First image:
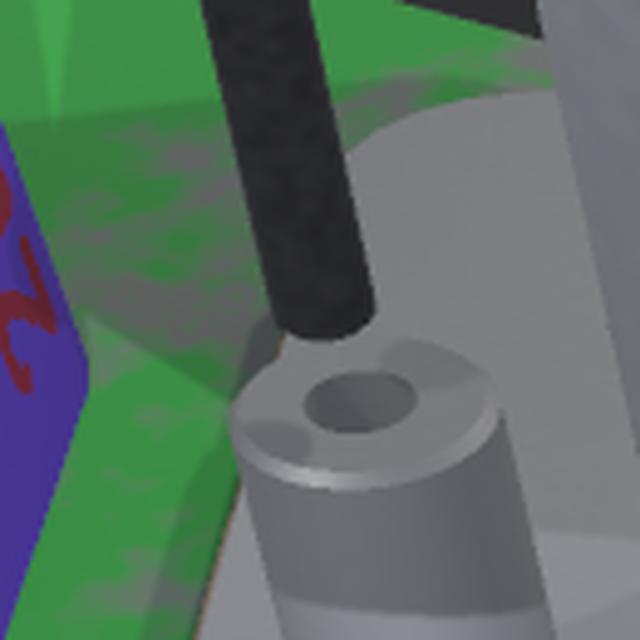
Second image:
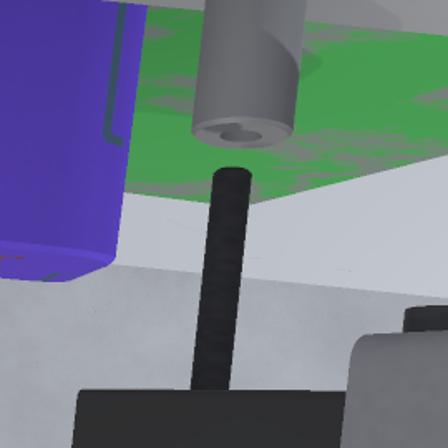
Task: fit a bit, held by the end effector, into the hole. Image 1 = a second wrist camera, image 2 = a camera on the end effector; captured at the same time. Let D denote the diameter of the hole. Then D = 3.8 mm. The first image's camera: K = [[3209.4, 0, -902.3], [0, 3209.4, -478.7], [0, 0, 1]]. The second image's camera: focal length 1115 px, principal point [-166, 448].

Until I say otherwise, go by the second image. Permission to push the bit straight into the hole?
Yes. It's lined up and straight, so slide it straight in.
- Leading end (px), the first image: [326, 319]
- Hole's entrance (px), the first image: [359, 401]
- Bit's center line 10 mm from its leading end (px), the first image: [268, 63]
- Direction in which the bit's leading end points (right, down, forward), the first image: [0.29, 0.93, 0.24]
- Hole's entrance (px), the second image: [240, 136]
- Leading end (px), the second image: [232, 170]
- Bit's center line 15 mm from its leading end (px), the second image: [215, 328]
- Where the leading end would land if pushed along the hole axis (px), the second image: [236, 137]
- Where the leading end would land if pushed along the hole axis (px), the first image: [345, 397]

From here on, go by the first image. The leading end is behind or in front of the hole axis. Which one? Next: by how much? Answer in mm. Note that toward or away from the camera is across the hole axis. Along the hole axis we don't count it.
0 mm
